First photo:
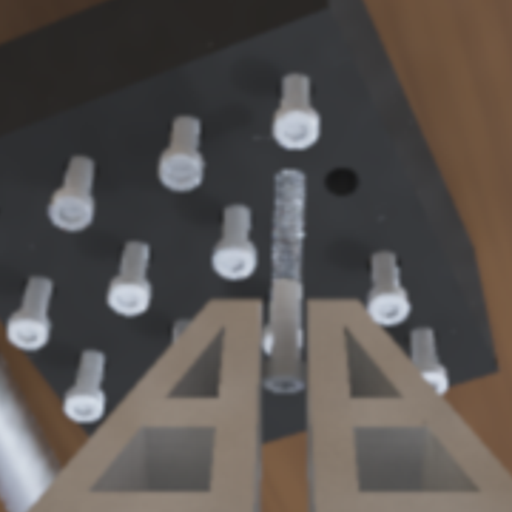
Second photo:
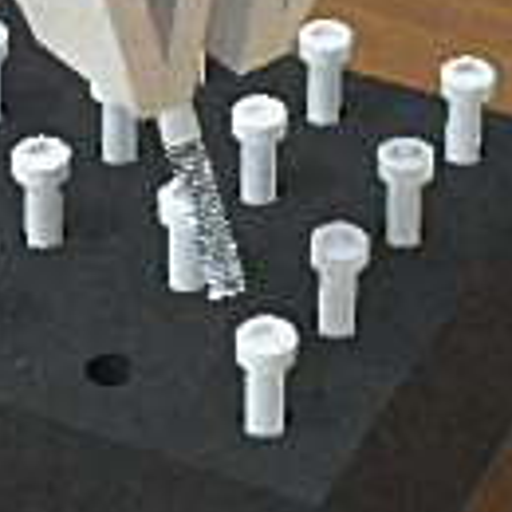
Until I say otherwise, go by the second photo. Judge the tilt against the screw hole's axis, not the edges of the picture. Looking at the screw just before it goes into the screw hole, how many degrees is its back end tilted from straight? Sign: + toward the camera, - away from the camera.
-23.5°
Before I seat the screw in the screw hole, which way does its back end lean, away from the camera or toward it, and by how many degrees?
Away from the camera, by 23.5 degrees.
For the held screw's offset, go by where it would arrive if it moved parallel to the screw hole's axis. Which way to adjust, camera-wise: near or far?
Far.
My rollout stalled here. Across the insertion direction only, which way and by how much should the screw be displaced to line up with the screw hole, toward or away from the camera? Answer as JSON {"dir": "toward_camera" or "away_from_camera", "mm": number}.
{"dir": "away_from_camera", "mm": 1.8}
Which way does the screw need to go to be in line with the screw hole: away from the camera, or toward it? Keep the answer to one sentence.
It needs to go away from the camera.
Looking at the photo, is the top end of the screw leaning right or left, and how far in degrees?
Left, 16.3°
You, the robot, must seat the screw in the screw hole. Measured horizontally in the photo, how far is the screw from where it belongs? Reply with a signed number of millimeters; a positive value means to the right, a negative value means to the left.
+9.3 mm
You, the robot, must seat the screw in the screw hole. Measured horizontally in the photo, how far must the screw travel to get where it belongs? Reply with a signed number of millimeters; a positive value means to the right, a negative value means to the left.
-9.3 mm
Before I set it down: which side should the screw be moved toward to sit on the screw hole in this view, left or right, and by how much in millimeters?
Left, 9.3 millimeters
